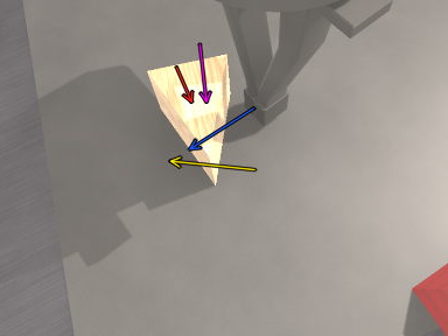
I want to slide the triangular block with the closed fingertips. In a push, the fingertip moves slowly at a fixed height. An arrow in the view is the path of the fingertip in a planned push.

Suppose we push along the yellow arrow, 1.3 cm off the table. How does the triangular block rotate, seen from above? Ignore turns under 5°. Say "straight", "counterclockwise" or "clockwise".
clockwise
